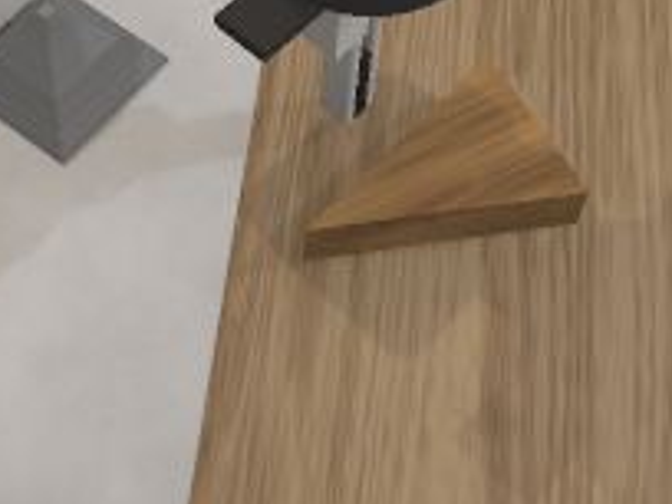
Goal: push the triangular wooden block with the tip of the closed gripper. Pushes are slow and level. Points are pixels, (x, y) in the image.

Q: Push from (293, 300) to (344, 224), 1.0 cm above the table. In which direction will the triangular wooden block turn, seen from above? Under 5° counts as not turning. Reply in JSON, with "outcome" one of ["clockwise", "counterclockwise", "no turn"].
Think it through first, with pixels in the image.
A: In the image, it goes mostly up.
The center of mass is at (458, 173).
The push's line passes left of the center of mass.
Pushing up, left of the center of mass, turns it clockwise.
Answer: {"outcome": "clockwise"}
